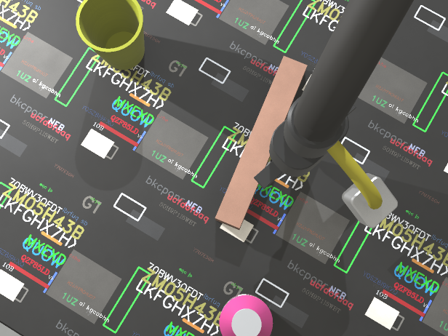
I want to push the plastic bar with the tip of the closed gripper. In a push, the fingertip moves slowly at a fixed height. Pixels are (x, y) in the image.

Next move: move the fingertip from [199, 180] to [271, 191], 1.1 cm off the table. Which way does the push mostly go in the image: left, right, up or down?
right

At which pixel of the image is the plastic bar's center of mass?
[261, 142]

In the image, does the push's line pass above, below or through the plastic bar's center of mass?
Below it

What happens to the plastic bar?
It slides, and turns counterclockwise by about 30° (seen from above).
